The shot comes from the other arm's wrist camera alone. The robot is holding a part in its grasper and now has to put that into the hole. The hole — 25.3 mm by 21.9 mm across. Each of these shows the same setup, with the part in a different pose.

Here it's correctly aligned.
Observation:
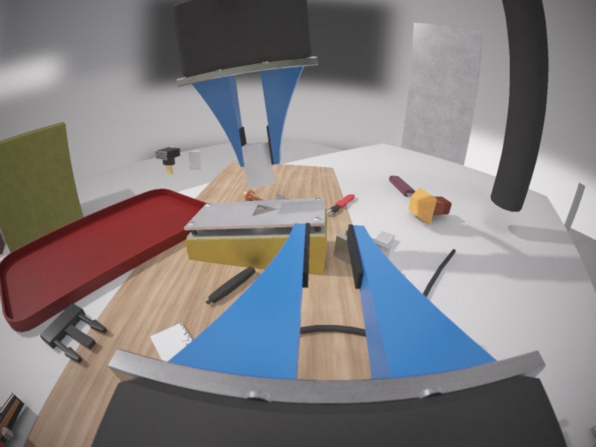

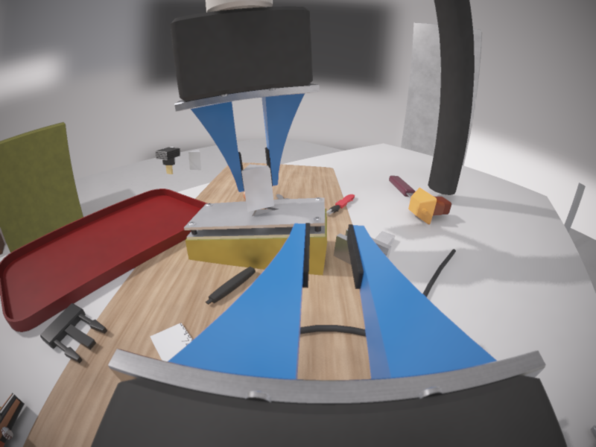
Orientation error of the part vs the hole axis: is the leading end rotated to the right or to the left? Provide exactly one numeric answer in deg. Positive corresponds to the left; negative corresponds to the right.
1
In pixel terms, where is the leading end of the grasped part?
(258, 206)
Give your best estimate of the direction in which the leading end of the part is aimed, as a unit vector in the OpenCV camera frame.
[0.07, 0.90, 0.42]

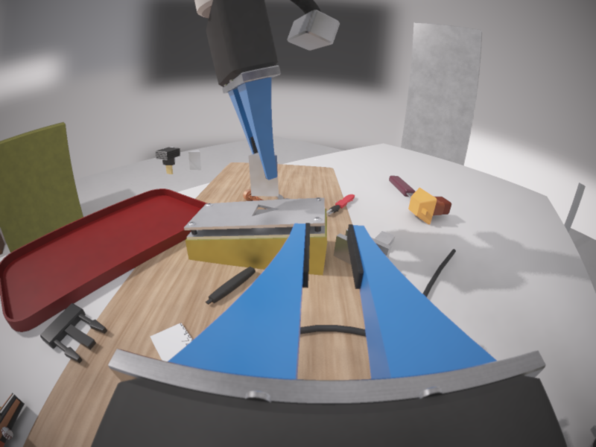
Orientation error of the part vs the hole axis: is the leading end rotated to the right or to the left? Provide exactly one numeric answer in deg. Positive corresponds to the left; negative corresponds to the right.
4
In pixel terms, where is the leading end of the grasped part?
(266, 193)
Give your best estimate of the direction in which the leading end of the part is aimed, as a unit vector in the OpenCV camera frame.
[0.01, 0.89, 0.45]

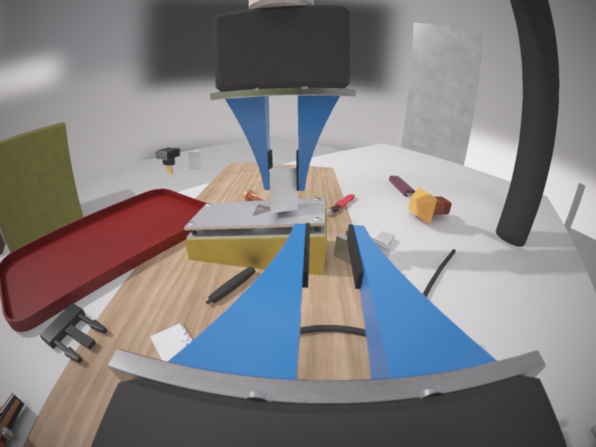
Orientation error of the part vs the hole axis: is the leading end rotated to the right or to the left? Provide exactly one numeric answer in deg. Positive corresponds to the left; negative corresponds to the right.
5
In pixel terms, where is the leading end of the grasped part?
(281, 208)
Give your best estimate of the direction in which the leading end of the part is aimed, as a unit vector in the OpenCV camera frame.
[0.00, 0.93, 0.36]

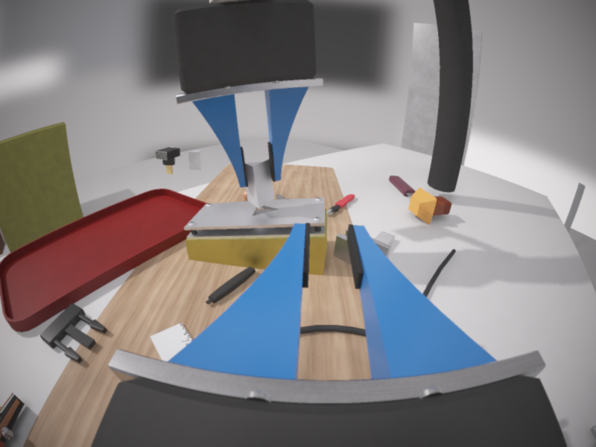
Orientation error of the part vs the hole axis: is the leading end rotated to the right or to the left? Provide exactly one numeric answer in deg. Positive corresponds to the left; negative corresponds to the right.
0
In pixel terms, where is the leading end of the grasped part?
(260, 202)
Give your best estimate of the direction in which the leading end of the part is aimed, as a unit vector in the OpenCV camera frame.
[0.08, 0.89, 0.45]

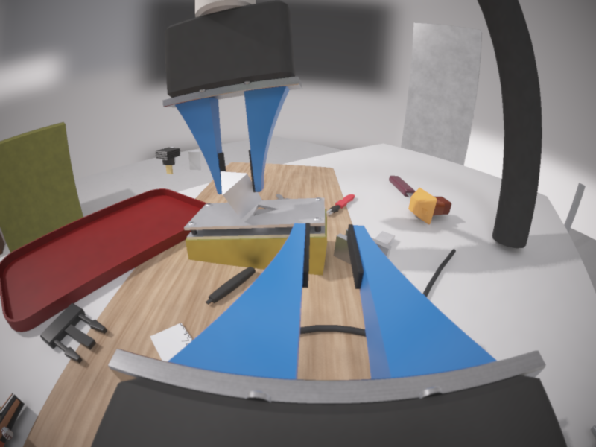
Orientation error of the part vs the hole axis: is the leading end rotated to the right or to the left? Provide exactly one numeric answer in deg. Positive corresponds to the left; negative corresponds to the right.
-15
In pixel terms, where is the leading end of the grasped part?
(247, 205)
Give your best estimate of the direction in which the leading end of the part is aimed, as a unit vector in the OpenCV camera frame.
[0.21, 0.48, 0.85]

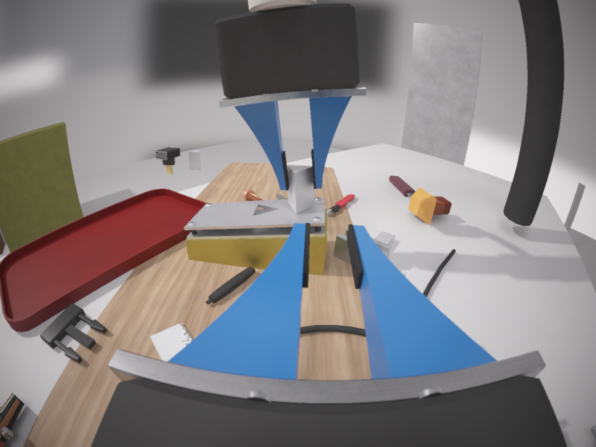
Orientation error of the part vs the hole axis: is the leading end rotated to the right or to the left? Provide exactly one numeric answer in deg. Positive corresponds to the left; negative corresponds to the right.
3
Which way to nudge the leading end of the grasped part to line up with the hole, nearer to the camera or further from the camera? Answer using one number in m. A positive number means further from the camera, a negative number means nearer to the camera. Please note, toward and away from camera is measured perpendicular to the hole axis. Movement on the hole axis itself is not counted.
0.0046
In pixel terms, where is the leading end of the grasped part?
(299, 206)
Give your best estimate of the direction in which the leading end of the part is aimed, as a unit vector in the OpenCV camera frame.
[0.03, 0.88, 0.48]

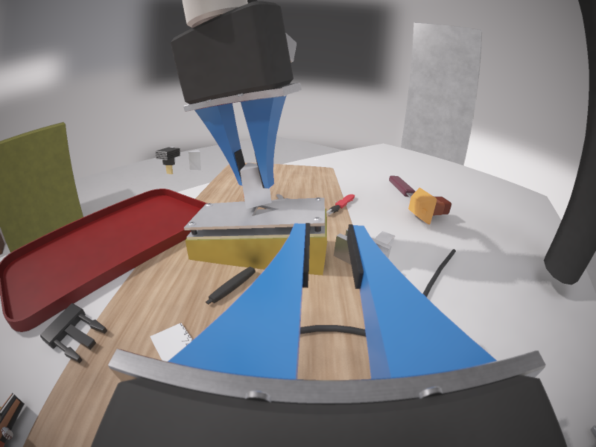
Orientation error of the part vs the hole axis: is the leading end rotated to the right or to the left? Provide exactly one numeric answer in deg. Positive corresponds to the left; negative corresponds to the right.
1
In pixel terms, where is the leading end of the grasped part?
(256, 203)
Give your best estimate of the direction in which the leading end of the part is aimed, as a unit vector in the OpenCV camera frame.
[0.07, 0.87, 0.48]
